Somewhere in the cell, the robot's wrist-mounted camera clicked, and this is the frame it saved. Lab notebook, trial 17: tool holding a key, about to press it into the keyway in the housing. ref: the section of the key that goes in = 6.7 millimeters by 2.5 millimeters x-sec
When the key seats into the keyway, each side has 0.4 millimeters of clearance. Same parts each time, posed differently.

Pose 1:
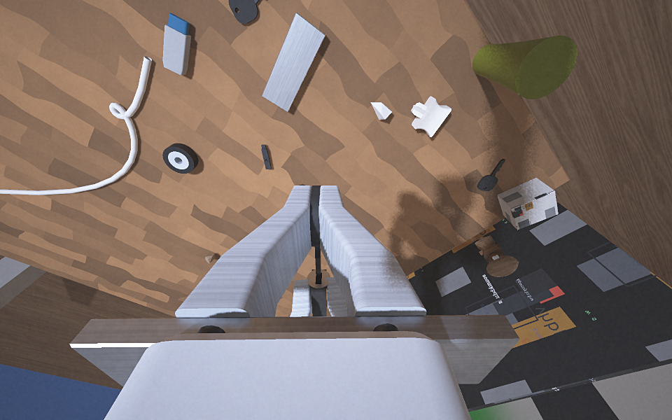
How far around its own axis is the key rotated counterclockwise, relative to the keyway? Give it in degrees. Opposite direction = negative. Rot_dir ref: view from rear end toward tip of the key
0
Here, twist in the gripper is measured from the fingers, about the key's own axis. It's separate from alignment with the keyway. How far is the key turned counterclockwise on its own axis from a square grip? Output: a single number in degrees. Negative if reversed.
0
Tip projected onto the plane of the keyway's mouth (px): (318, 278)

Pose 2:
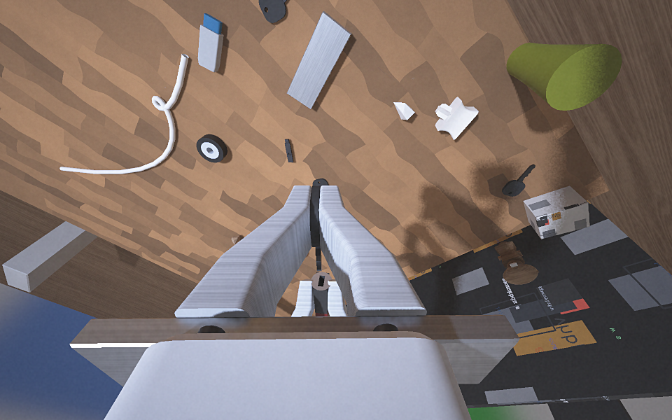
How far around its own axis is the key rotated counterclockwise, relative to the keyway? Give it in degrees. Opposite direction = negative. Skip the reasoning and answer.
7
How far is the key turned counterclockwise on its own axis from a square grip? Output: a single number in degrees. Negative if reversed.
0
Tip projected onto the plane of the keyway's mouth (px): (320, 287)

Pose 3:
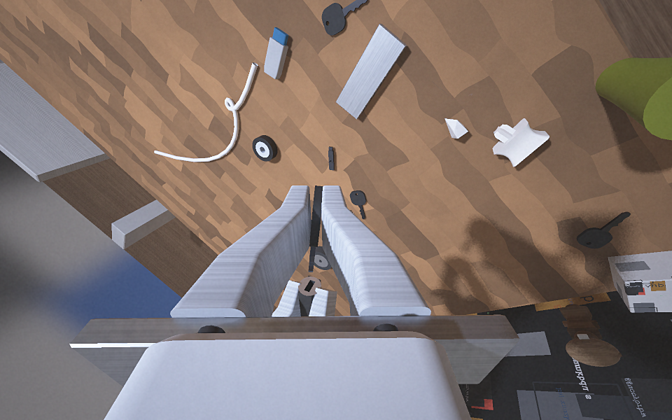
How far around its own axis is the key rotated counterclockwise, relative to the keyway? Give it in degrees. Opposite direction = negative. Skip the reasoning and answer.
23
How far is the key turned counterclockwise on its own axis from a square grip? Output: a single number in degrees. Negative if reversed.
0
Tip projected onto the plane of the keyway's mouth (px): (311, 284)

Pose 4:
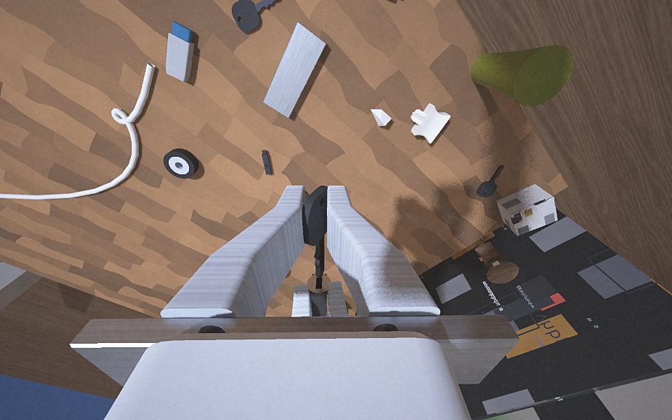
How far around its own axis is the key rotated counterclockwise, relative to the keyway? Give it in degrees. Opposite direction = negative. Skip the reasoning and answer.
-25
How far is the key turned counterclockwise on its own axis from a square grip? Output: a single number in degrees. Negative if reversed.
-25
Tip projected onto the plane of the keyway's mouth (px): (319, 283)

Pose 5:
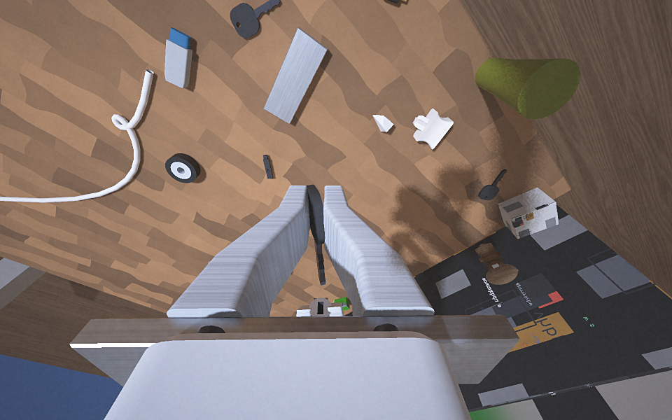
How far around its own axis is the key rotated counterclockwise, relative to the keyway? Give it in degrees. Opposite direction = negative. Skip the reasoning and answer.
16
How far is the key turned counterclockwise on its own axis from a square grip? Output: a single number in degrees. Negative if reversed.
15
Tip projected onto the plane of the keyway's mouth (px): (323, 308)

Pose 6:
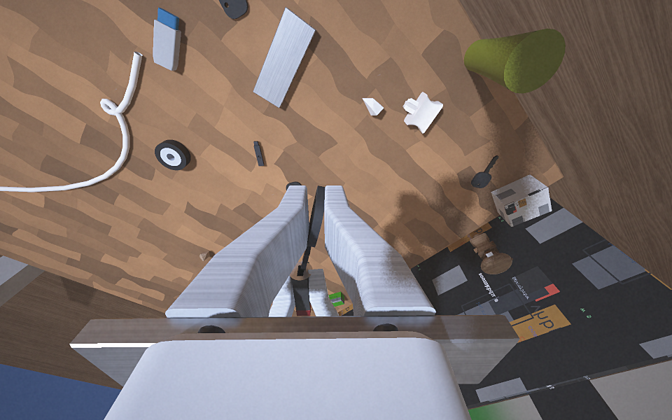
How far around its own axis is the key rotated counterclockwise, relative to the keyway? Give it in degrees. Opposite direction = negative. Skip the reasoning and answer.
-1
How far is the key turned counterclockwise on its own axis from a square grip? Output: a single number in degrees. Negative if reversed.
-1
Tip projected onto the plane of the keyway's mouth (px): (303, 269)

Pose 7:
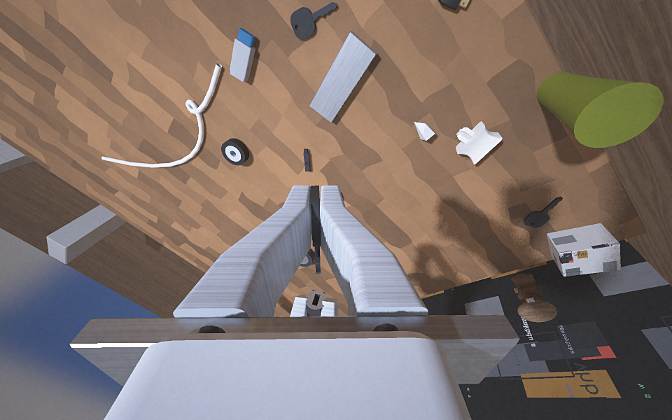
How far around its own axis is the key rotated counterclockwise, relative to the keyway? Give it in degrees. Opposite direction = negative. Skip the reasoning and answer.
18
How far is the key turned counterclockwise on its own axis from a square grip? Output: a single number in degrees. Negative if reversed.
4
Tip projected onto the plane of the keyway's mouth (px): (318, 300)

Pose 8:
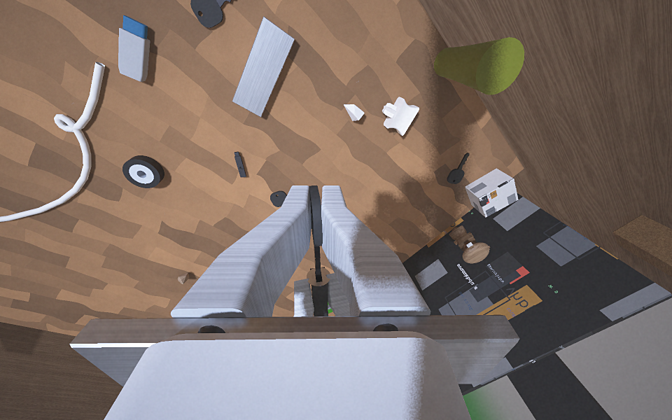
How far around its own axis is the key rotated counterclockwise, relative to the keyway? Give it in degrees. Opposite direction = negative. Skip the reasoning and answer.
0
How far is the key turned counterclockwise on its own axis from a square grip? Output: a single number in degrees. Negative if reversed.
8
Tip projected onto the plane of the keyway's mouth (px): (318, 276)
